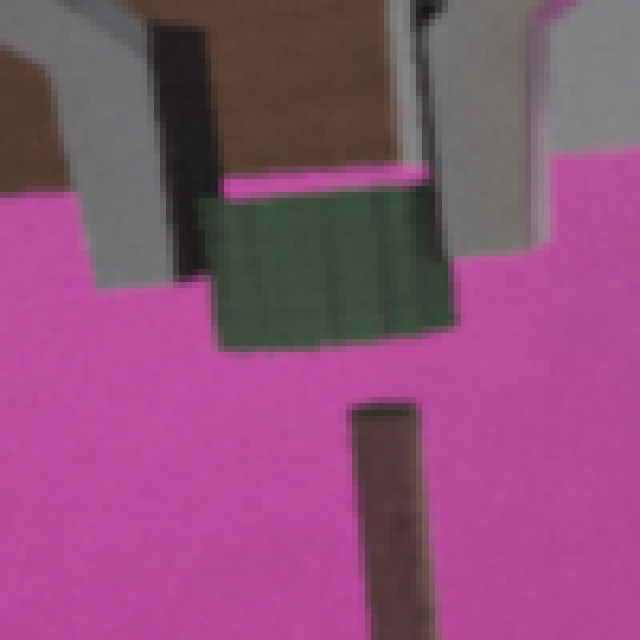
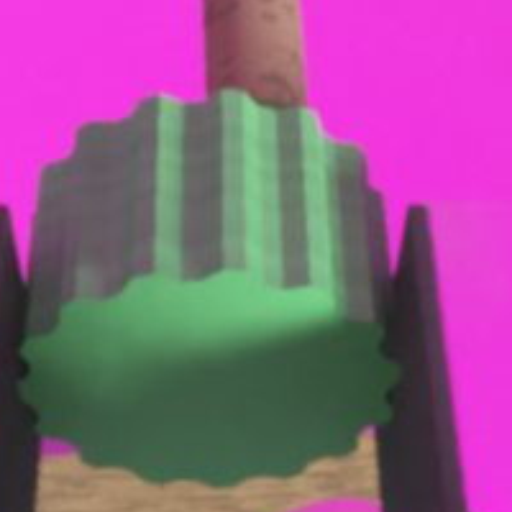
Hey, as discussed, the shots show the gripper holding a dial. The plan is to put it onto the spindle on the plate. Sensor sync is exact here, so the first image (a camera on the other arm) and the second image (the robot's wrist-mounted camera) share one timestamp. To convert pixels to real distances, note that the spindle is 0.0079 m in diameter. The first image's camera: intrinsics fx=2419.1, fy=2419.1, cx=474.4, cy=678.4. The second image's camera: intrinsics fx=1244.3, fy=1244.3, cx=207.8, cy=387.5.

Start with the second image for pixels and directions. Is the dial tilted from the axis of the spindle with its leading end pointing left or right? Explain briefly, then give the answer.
Leading end at [208, 221]
10 mm back along its center line: [208, 331]
If it were straight, that would be at [213, 342]
The difference has a component of 3.8 px left
At about 14.33 px/mm, that's 3.8 / 14.33 = 0.3 mm
Its rear end leans asin(0.3 / 10) = 2° that way, so its leading end points right
Answer: right

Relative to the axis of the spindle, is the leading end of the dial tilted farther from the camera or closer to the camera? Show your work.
If it were straight, the dial would be seen about 57° from end-on
It's seen about 48° from end-on
Its rear end leans 57 - 48 = 9° closer to the camera, so its leading end points farther from the camera
Answer: farther
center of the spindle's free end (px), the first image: [383, 408]
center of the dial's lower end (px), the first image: [337, 338]
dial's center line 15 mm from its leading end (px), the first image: [322, 193]
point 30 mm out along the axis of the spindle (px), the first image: [356, 123]
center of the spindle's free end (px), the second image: [258, 131]
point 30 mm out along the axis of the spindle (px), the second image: [281, 501]
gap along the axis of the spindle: 7.9 mm
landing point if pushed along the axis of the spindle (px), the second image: [204, 134]
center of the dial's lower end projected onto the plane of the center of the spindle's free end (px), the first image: [345, 410]
